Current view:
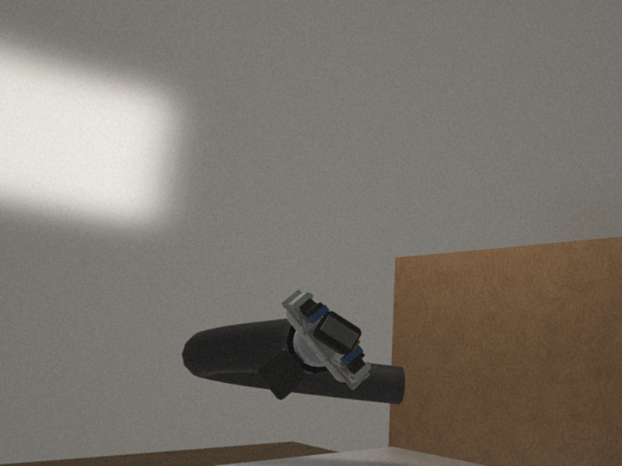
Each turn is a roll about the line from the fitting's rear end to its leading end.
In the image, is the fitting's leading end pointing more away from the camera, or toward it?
Toward
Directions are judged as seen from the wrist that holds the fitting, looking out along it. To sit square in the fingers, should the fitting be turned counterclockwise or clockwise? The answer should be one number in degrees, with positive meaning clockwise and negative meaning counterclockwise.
-17.9
